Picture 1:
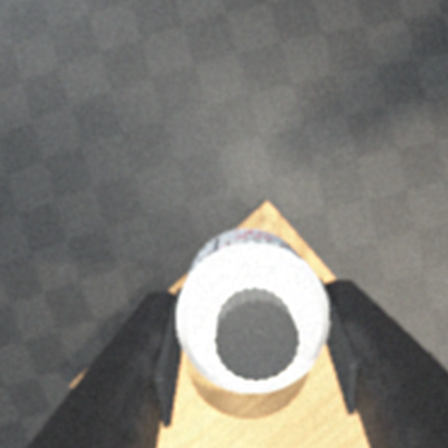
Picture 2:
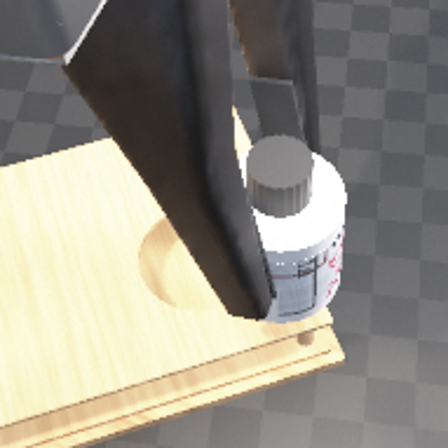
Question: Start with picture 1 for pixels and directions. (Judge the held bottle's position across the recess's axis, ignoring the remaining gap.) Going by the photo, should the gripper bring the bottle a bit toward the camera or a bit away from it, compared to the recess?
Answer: A bit away from the camera, 23.1 mm.
